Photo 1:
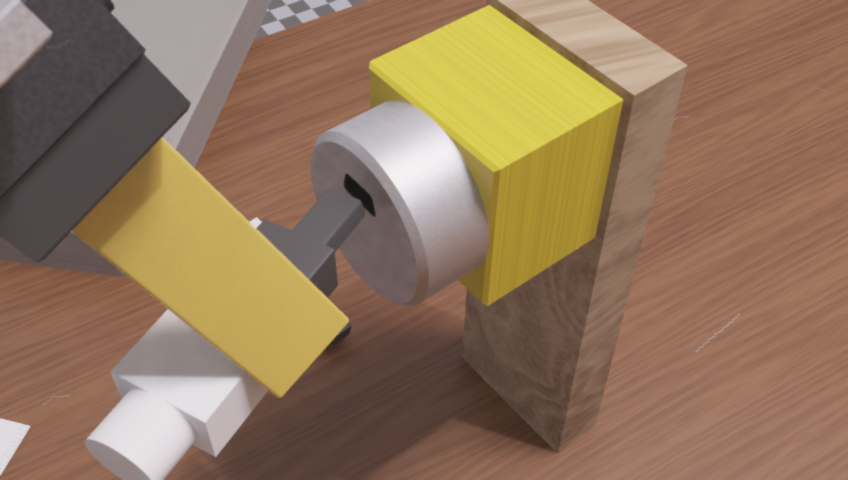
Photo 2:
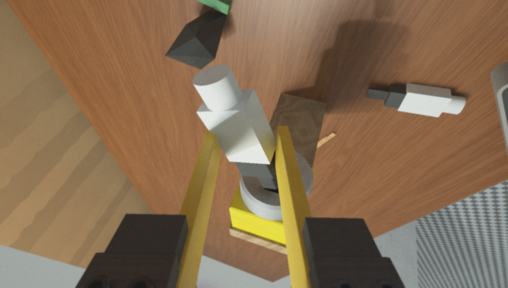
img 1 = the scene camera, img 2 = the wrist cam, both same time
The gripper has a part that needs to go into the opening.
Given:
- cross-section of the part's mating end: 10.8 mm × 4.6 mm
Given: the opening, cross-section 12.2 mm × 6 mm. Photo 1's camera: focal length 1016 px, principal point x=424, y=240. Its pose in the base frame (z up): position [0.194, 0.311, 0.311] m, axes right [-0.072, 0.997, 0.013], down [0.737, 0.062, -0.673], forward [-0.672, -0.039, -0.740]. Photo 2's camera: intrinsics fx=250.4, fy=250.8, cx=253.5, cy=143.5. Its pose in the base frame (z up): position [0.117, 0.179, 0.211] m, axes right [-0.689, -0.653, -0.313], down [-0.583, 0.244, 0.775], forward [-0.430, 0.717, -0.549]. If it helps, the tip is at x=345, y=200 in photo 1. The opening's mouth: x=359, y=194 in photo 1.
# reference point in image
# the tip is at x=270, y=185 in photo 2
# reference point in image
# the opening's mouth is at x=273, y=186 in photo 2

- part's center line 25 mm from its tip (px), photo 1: x=282, y=274
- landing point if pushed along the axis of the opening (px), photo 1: x=361, y=191
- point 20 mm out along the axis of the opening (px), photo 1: x=286, y=233
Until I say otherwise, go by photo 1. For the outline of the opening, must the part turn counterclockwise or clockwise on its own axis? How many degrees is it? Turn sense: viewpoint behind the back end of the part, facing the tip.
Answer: 0°
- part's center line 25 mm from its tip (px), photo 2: x=256, y=159
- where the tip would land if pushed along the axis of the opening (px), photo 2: x=270, y=188
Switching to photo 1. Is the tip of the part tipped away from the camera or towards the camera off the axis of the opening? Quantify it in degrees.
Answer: 13° away
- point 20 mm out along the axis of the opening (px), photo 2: x=275, y=170
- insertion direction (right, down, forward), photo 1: [0.78, -0.45, 0.43]
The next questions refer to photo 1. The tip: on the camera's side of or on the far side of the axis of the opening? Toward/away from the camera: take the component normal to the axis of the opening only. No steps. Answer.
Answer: camera's side
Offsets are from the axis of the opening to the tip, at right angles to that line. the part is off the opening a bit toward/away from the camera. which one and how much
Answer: toward, 2.0 mm
